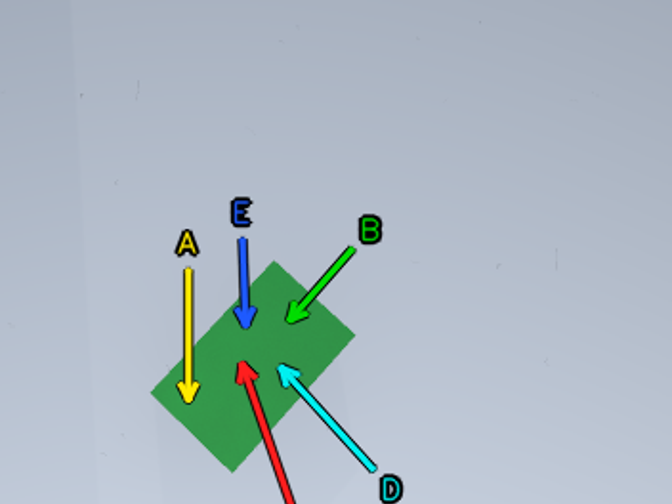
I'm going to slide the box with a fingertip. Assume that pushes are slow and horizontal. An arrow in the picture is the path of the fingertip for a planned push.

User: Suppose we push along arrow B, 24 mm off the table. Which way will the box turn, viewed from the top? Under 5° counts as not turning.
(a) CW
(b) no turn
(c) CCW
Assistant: b
